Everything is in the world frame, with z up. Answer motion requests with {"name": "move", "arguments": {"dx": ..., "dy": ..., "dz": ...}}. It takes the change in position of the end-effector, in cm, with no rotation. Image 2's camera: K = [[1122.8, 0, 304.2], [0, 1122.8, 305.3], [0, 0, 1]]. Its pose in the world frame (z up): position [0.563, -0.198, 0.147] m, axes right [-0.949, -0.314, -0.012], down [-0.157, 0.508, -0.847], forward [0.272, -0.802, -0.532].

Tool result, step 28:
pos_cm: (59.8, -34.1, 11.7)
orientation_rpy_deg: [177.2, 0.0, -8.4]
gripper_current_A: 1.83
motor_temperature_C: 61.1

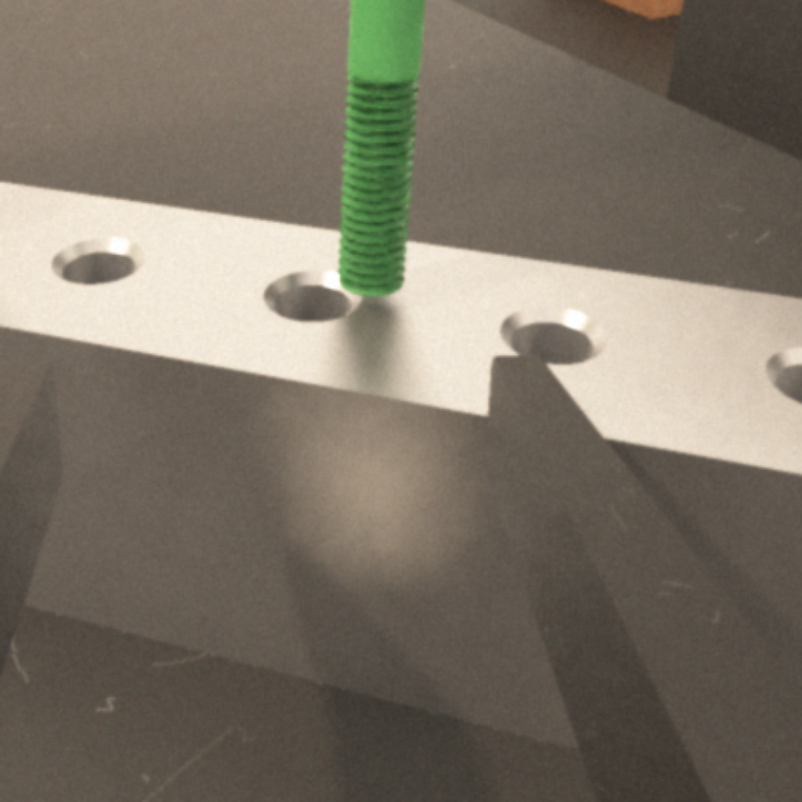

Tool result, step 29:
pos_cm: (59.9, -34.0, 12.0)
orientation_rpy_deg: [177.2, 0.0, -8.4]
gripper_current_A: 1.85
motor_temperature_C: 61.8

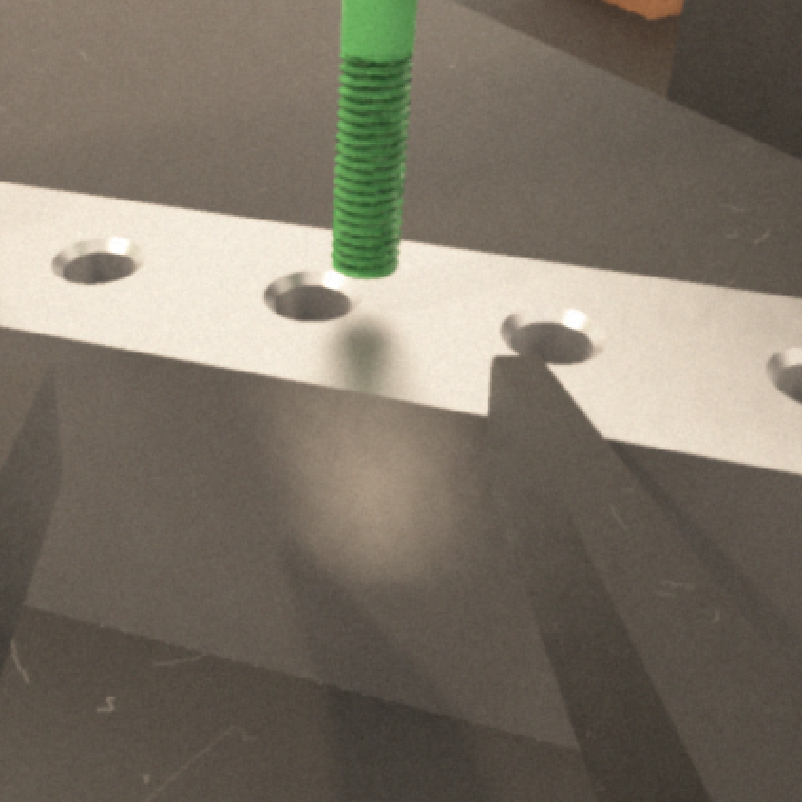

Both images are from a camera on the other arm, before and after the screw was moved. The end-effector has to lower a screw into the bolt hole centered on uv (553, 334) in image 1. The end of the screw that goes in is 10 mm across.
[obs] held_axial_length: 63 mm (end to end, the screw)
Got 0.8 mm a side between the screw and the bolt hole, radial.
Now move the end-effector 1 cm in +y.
{"name": "move", "arguments": {"dx": 0.0, "dy": 1.0, "dz": 0.0}}

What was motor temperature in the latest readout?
61.8 C

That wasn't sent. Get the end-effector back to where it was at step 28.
{"name": "move", "arguments": {"dx": -0.1, "dy": -0.1, "dz": -0.3}}
